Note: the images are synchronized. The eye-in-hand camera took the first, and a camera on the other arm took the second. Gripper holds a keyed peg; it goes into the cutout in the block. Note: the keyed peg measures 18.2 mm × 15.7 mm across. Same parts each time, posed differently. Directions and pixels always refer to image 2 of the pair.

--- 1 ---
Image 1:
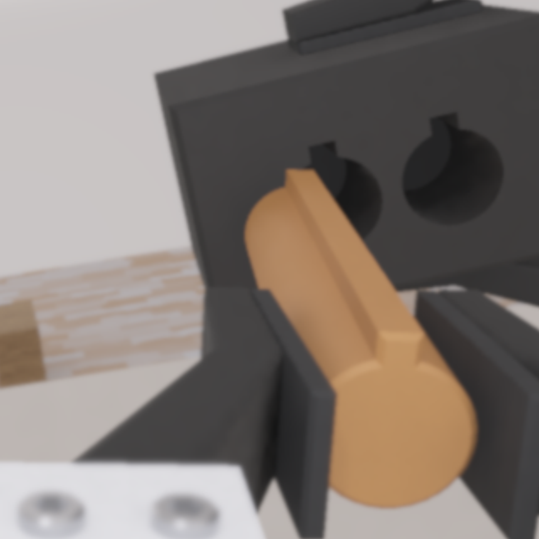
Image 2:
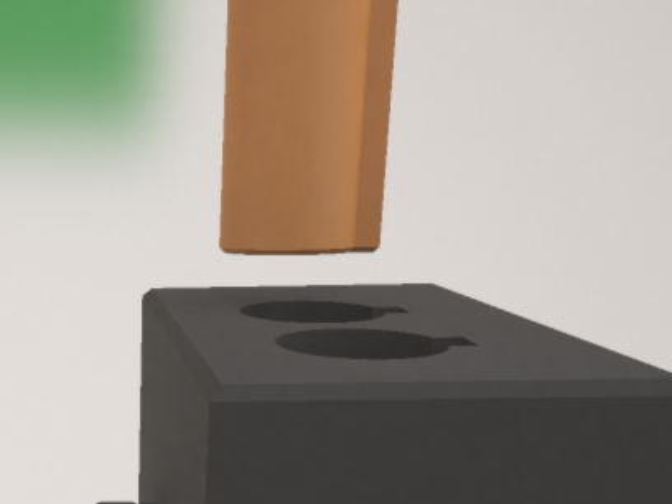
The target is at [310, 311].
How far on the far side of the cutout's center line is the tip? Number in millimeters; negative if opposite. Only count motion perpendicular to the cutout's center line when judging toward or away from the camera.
7.0

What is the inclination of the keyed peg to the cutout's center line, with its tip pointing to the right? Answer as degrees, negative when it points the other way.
1

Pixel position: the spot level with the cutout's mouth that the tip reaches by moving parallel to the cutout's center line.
[283, 301]

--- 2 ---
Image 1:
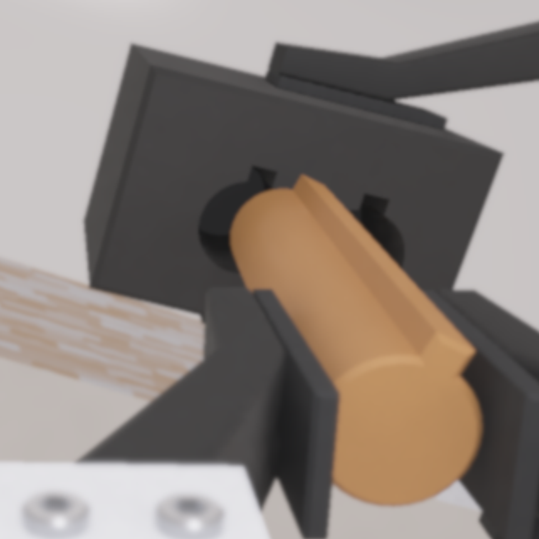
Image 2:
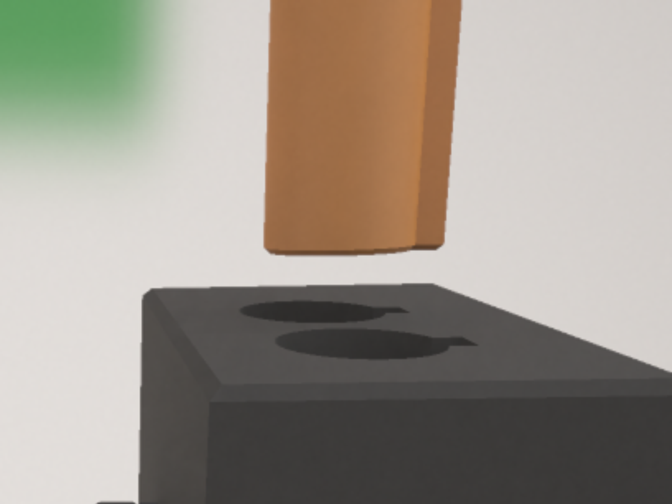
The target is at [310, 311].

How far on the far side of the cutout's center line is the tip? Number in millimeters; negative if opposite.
-3.4

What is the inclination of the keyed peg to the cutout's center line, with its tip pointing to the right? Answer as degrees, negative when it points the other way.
2

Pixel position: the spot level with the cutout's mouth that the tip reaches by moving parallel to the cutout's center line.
[333, 316]
